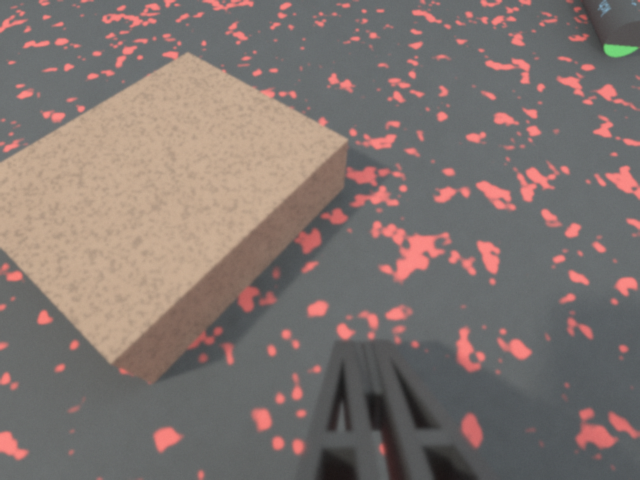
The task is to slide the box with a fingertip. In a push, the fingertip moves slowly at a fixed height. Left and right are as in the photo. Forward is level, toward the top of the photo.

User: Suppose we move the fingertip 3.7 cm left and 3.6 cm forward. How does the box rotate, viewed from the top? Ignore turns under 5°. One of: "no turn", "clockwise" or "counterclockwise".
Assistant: no turn

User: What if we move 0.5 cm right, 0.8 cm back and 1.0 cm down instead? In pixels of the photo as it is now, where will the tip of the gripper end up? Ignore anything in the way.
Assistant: (378, 402)

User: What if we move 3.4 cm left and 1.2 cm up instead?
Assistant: (192, 342)
